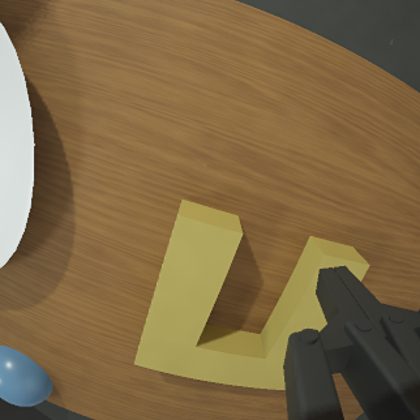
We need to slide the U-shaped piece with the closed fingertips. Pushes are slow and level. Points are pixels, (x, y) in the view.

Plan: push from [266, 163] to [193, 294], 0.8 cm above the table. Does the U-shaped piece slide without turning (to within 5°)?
No.

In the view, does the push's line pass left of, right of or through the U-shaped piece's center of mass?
Left of it

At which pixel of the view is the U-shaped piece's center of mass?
[239, 322]
